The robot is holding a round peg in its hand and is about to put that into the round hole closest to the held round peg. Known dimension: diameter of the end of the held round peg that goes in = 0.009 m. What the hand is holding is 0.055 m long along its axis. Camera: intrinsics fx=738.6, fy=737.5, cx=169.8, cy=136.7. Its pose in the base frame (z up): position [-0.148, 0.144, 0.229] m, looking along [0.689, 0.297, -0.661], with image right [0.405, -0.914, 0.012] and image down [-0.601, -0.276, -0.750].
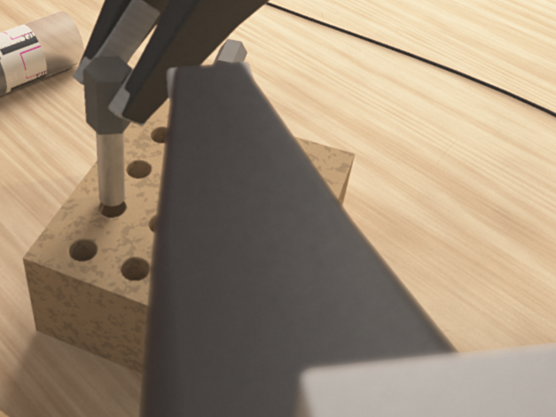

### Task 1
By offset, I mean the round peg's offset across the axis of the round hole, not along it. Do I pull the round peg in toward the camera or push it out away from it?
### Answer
Pull it in toward the camera, 2.2 mm.
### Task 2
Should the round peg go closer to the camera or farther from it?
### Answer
Closer
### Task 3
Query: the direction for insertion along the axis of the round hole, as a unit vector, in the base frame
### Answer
[0.00, 0.00, -1.00]
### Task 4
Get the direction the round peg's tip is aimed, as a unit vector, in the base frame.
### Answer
[-0.02, 0.01, -1.00]
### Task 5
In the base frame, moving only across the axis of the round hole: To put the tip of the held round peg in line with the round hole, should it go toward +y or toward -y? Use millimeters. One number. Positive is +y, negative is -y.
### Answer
-1.0
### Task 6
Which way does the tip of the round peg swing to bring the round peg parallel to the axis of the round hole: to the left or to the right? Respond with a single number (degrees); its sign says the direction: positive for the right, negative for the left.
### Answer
1.0
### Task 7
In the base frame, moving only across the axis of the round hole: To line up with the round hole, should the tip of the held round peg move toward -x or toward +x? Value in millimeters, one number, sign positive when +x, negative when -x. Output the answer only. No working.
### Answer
-1.9
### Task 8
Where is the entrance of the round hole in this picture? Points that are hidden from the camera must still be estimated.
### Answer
(112, 207)
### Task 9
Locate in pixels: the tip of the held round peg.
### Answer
(112, 198)
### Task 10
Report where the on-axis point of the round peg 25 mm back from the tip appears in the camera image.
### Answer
(110, 144)
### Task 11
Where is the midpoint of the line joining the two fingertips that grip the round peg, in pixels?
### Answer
(107, 101)
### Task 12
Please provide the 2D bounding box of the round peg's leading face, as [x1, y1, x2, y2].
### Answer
[101, 190, 122, 206]
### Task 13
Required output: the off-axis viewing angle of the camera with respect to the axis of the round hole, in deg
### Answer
43.3
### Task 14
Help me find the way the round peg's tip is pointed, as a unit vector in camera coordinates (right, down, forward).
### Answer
[-0.03, 0.76, 0.65]
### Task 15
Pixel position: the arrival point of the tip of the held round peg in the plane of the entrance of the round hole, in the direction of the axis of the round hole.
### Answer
(112, 202)
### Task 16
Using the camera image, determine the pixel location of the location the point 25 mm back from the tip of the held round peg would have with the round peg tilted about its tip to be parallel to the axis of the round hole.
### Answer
(108, 144)
